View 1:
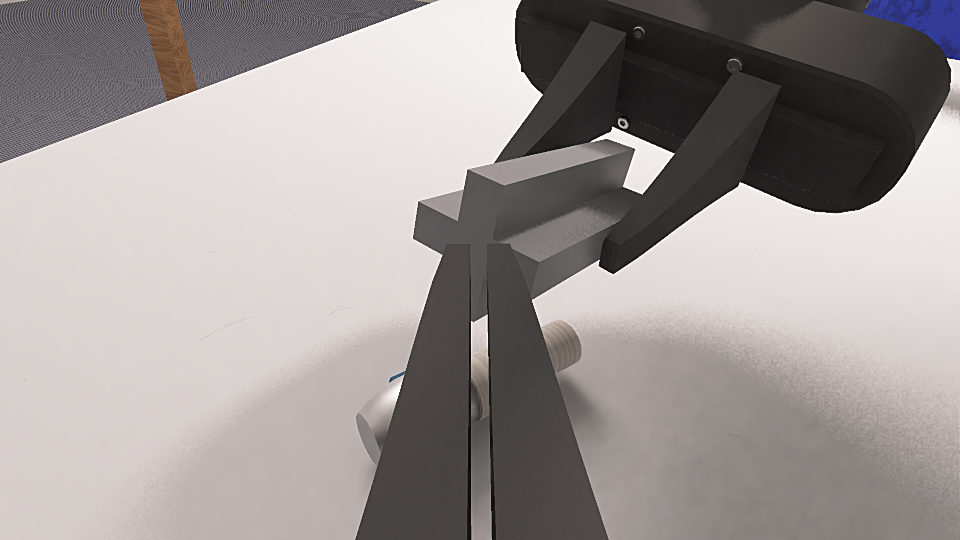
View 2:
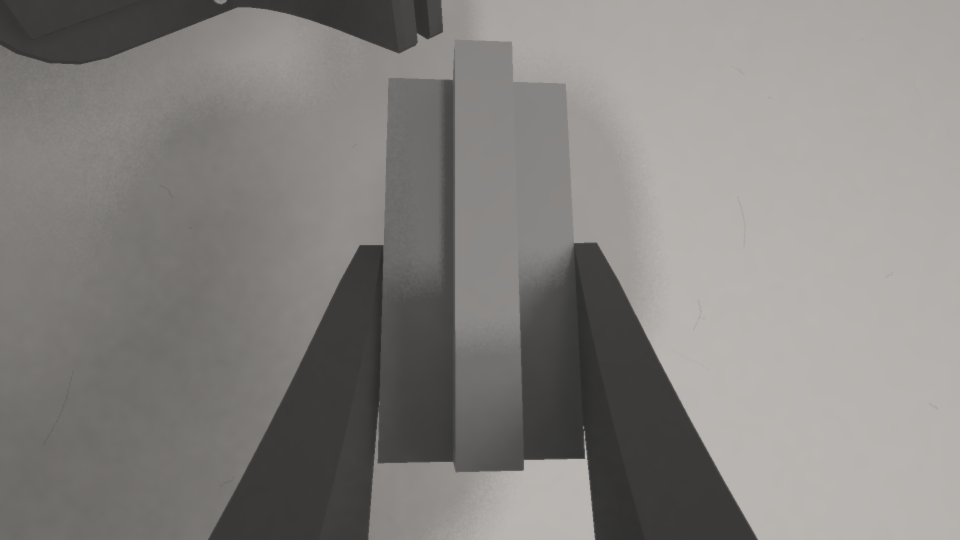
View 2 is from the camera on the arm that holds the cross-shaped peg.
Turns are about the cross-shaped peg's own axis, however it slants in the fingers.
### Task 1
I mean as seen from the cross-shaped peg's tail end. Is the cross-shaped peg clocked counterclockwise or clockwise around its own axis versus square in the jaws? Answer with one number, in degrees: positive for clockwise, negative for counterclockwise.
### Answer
4
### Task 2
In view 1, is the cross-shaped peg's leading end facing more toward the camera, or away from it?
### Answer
Toward
